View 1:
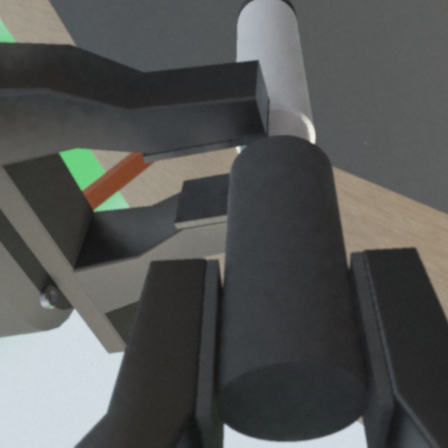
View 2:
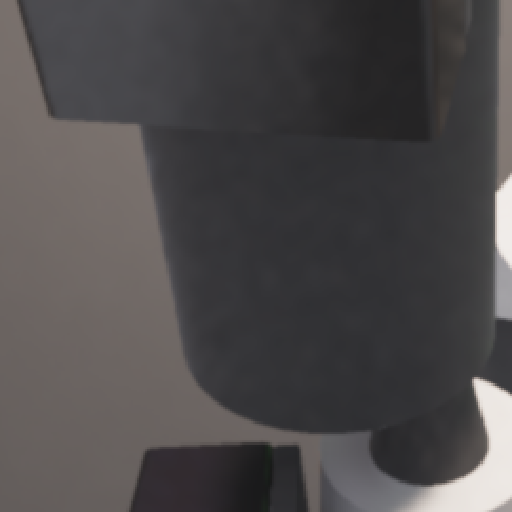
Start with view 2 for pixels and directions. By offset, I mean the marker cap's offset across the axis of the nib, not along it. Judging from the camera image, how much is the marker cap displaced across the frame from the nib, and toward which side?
5.0 mm toward the left

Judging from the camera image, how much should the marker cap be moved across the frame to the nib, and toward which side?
5.0 mm toward the right

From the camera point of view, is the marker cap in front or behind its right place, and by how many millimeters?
Behind, 1.7 mm

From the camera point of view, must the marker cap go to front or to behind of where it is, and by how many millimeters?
To front, 1.7 mm
